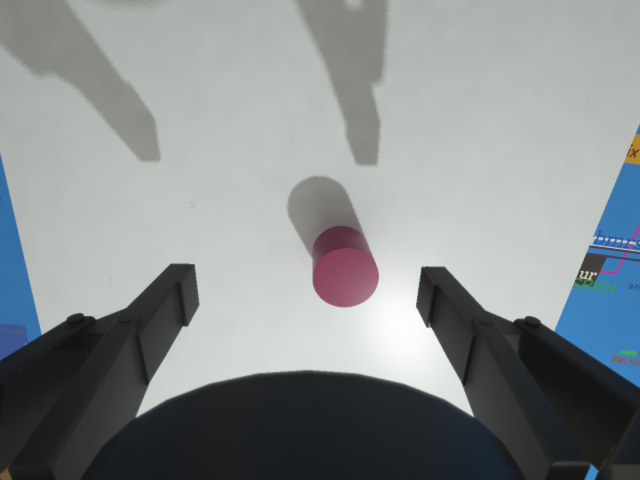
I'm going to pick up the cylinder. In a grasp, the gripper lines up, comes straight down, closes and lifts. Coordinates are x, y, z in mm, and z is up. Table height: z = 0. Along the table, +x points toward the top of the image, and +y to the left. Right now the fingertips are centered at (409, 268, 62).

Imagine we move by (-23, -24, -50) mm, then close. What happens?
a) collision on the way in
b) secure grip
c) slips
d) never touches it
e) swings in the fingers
b

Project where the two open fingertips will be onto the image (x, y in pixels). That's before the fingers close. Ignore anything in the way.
(267, 278) and (430, 279)
